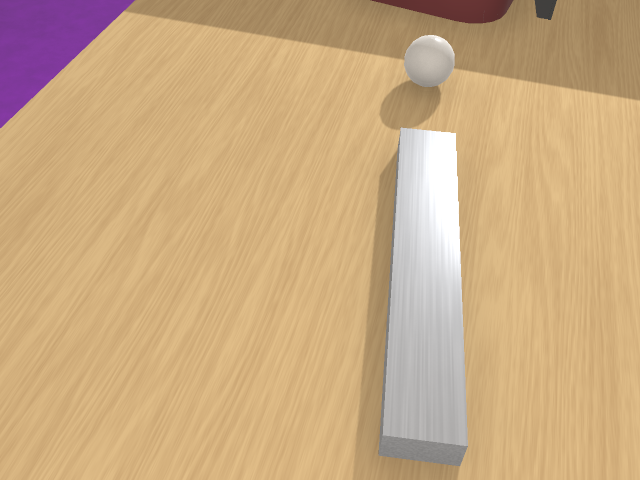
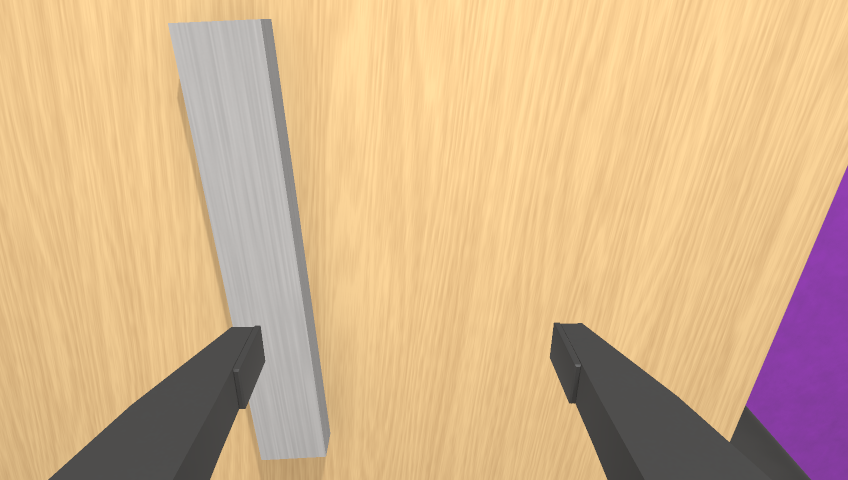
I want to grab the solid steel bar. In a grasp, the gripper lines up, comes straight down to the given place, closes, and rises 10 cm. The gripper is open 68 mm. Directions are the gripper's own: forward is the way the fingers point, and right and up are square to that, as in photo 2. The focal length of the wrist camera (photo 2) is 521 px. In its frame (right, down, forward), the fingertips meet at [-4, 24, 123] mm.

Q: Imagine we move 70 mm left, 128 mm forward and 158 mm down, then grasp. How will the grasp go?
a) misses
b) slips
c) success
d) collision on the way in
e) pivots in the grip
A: e
